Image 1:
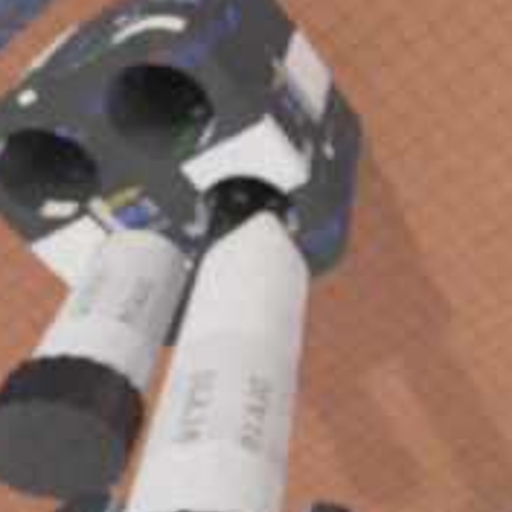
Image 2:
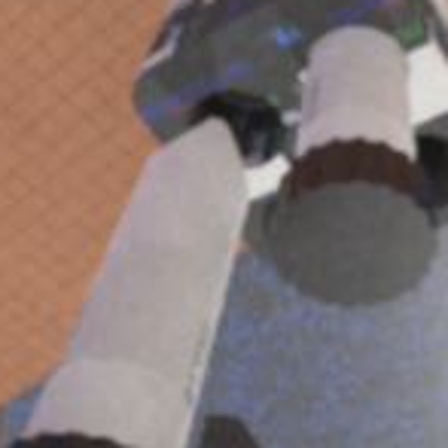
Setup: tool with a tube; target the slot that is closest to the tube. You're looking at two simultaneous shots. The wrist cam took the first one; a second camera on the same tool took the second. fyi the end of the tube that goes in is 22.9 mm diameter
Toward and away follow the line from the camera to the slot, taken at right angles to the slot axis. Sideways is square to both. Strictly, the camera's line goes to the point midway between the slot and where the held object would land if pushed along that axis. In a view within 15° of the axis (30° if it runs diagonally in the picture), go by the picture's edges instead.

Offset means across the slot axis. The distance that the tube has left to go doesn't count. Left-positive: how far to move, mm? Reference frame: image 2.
-5 mm
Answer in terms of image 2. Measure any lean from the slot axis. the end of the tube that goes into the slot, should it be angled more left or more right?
left
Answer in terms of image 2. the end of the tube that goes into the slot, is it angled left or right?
right
